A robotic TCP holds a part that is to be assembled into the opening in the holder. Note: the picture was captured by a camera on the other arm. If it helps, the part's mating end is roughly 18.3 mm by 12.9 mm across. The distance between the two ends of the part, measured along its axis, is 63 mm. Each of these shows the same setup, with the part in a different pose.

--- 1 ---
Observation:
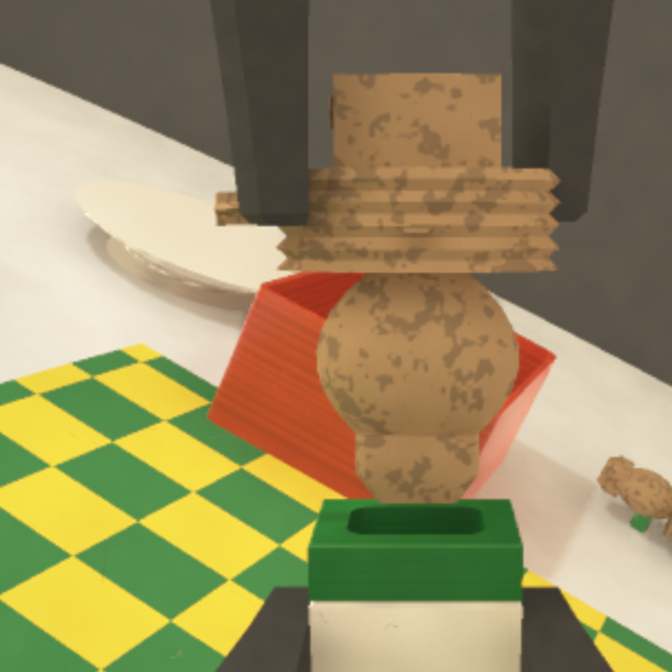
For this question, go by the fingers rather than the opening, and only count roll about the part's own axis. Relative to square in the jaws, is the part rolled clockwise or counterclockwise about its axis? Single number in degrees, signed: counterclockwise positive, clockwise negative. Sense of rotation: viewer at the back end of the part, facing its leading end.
-23.8
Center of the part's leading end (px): (417, 495)
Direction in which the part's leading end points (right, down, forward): [0.00, 0.96, 0.28]
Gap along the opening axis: 4 mm

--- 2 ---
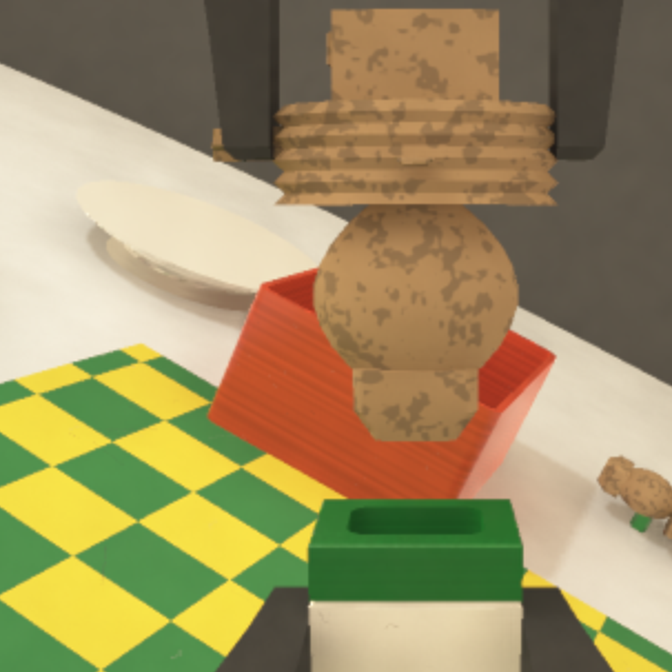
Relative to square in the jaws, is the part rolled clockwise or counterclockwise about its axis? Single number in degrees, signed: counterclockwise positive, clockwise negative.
0.0
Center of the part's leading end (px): (415, 434)
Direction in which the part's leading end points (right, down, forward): [0.00, 0.96, 0.28]
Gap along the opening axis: 13 mm

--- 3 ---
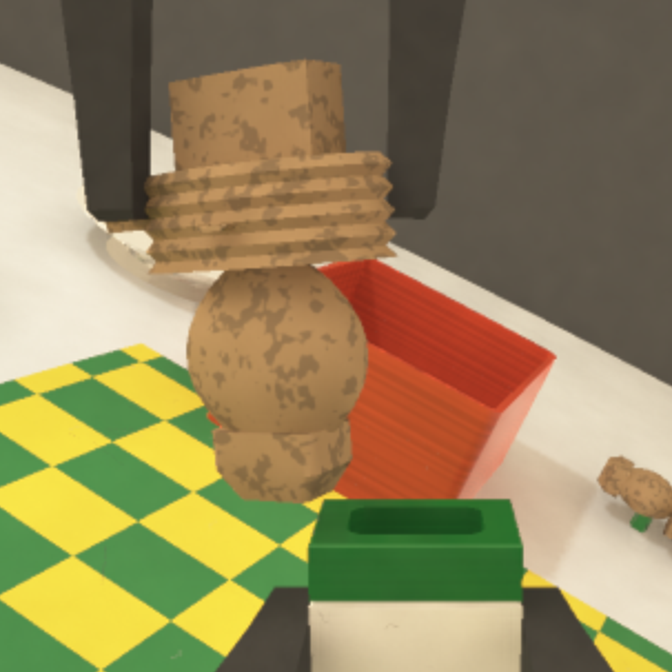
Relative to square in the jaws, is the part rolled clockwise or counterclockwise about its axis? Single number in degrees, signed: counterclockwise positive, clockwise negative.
-25.9
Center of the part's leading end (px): (287, 494)
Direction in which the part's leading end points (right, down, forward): [0.06, 0.96, 0.27]
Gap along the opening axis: 5 mm
